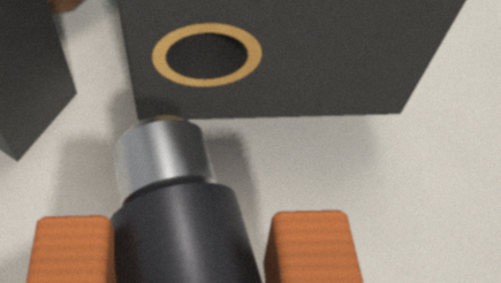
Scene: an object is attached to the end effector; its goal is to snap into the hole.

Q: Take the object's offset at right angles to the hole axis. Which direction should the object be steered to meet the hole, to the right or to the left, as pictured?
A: It should be steered to the right.
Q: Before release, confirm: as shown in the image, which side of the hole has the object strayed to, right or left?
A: Left
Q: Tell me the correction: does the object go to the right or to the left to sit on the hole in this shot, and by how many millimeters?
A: To the right, 9.5 millimeters
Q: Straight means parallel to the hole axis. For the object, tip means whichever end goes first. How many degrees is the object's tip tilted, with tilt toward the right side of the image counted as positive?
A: -12°
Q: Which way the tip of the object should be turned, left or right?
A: It should be turned to the right.
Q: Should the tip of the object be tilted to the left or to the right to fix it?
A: The tip should be tilted to the right.
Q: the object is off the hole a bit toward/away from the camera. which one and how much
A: toward, 2.0 mm
